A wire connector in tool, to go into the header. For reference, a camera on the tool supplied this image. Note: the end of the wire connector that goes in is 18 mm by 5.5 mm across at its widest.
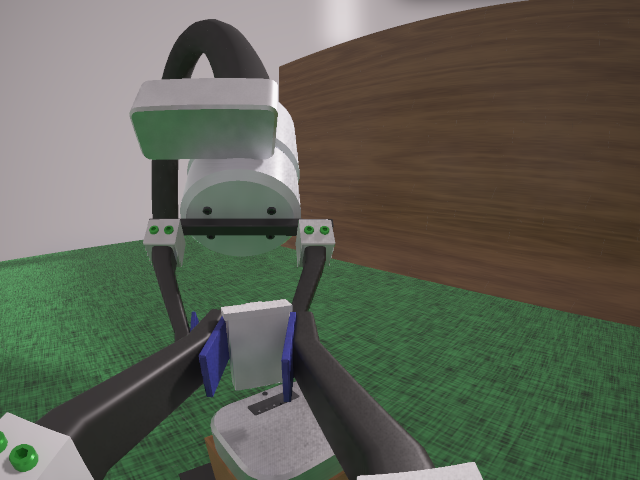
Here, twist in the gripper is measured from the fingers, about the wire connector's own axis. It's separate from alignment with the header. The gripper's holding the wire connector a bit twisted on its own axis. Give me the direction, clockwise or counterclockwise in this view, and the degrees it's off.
Counterclockwise, 24.3°
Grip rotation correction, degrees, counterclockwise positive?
-24.3°
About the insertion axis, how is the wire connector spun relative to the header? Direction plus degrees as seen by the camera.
CW 14.9°
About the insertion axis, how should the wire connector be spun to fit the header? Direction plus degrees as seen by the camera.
CCW 14.9°
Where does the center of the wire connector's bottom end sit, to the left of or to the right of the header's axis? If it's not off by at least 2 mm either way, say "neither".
left
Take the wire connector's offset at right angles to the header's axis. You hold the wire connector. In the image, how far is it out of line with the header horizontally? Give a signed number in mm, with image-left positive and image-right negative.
+3 mm
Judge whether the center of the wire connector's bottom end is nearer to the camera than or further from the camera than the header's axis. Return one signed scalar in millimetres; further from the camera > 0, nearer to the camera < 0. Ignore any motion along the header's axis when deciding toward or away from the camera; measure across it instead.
-7
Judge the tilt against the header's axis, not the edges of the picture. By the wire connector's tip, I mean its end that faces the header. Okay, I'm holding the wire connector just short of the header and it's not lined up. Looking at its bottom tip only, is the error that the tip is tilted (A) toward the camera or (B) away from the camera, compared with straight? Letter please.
A
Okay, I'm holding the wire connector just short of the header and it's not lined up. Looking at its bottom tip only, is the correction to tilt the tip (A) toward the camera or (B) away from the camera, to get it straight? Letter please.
B
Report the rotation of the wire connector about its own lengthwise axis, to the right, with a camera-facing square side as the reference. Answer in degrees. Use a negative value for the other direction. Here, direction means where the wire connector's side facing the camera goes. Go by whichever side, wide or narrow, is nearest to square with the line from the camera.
+13.1
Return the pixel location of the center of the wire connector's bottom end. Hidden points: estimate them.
(262, 381)
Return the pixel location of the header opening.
(273, 402)
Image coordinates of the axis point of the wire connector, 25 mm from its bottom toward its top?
(256, 306)
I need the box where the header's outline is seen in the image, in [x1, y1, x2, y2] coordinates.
[246, 388, 300, 416]
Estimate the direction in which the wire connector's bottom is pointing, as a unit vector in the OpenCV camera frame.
[0.01, 0.99, 0.14]
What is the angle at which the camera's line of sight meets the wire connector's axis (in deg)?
58.2°
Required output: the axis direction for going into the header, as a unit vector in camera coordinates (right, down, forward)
[0.00, 0.98, 0.19]
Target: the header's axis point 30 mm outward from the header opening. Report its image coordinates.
(268, 325)
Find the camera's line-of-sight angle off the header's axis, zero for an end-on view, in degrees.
52.1°
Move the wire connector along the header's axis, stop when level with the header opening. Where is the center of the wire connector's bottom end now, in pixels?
(265, 415)
